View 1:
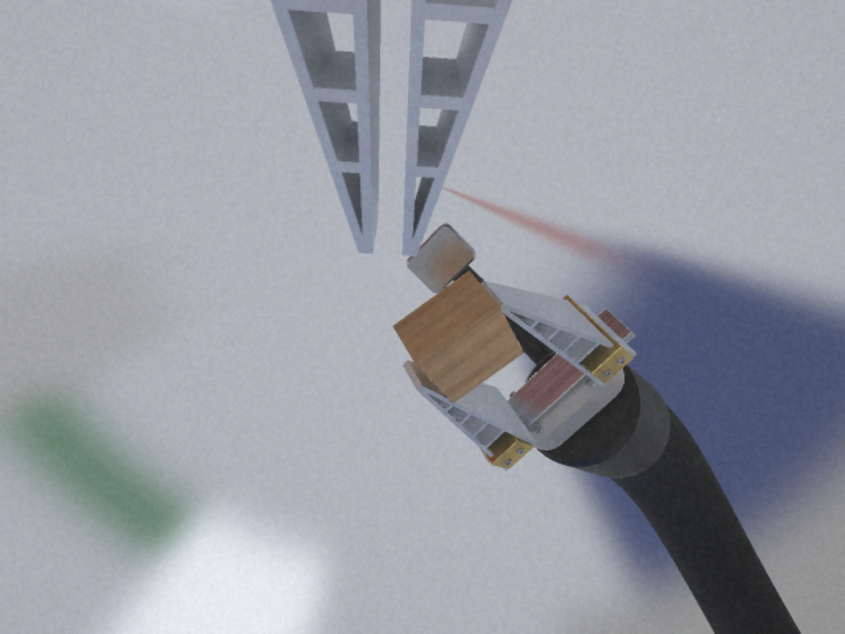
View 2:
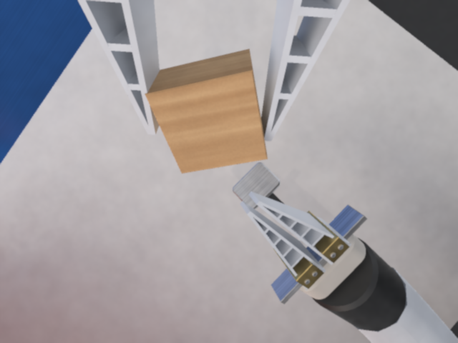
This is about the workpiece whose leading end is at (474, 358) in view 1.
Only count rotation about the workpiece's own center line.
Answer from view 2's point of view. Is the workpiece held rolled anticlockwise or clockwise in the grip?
anticlockwise
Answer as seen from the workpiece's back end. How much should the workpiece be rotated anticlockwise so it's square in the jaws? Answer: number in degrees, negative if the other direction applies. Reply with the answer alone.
-16.3
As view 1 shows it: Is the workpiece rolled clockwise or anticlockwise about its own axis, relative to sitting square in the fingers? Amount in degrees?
clockwise, 16.3°
